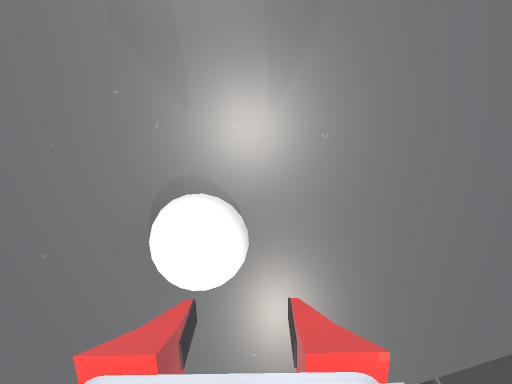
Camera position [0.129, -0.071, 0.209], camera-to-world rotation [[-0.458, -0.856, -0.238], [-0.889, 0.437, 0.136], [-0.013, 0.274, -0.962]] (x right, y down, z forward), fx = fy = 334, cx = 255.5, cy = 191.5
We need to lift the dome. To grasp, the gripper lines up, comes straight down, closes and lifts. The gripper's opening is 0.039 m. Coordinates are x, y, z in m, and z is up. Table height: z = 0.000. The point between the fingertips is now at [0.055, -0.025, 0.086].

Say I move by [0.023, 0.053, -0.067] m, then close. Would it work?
No
